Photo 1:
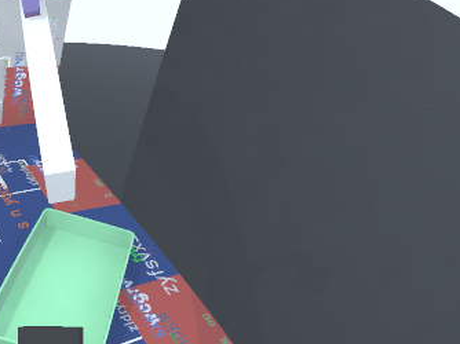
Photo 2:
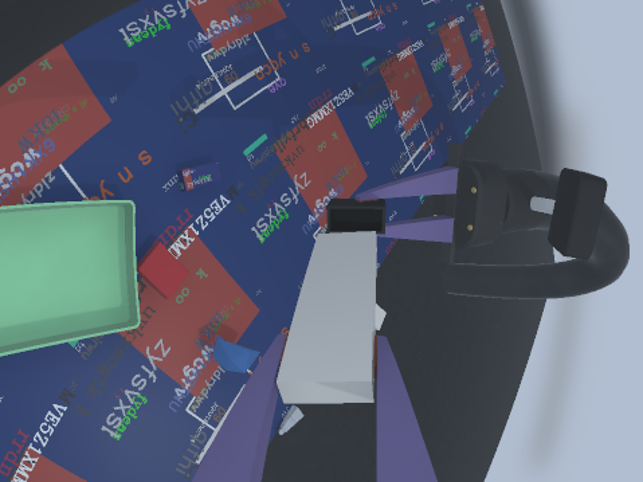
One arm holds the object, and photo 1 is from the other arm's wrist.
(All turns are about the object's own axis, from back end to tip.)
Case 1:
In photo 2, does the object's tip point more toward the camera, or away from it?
away

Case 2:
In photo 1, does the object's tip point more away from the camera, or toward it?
toward
